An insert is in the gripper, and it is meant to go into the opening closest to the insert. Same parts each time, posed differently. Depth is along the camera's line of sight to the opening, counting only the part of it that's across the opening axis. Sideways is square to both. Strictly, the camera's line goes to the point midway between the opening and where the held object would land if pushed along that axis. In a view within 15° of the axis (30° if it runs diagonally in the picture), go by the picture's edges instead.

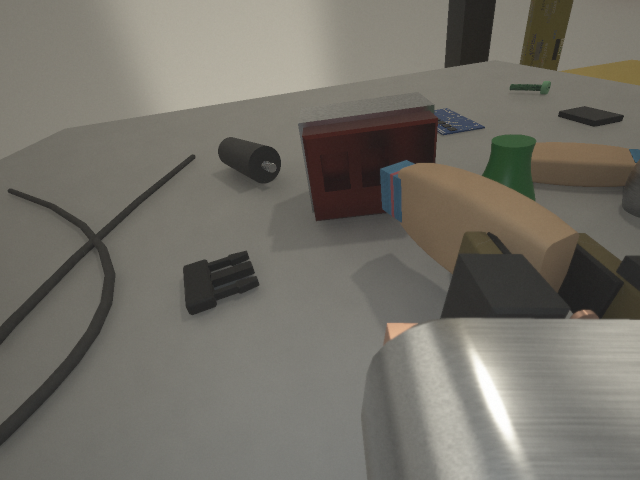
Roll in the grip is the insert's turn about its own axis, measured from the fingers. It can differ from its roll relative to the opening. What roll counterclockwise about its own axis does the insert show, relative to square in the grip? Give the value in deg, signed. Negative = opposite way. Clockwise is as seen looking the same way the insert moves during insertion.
+10
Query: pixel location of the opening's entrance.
(375,167)
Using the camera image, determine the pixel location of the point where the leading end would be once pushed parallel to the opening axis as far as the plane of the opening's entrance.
(384,164)
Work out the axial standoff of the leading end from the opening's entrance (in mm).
30 mm

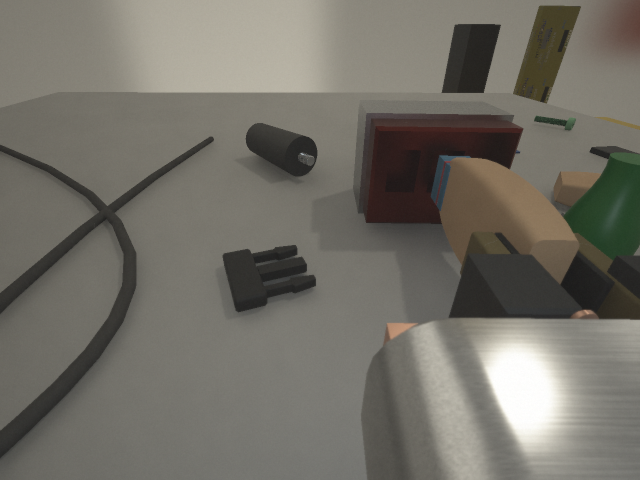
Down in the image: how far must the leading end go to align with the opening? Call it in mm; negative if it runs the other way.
0
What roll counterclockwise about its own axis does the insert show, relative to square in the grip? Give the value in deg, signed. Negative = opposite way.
0
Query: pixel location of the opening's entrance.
(445,172)
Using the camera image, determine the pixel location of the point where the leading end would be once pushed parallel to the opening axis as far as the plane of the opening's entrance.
(445,172)
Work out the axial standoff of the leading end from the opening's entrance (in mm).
6 mm

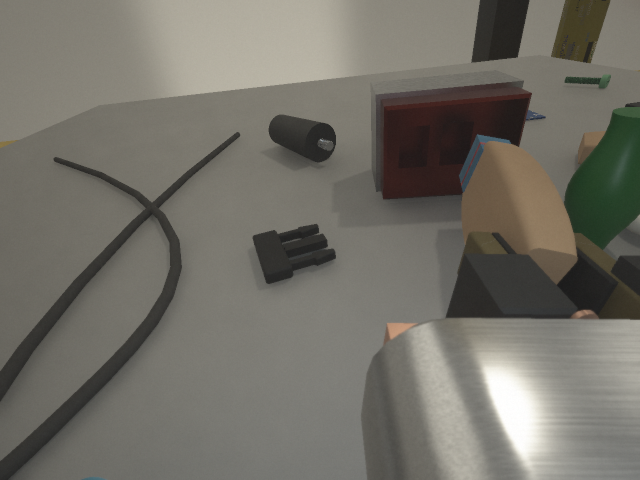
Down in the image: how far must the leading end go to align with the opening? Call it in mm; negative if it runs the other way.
+1
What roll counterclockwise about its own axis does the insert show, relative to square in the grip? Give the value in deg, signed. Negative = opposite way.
-5
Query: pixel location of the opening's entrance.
(455,144)
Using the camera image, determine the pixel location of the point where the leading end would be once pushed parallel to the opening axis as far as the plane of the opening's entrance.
(468,143)
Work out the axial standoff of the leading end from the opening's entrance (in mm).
23 mm
